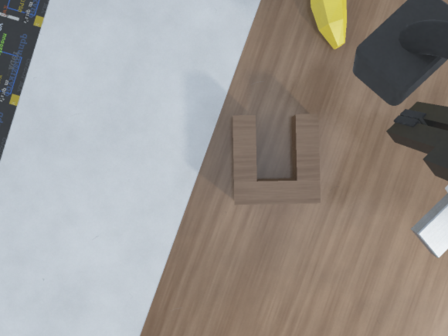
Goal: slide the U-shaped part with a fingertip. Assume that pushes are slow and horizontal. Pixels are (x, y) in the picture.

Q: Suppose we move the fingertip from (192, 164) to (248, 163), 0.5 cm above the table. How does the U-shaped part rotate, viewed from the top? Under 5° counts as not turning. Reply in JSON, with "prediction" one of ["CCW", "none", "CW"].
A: {"prediction": "none"}
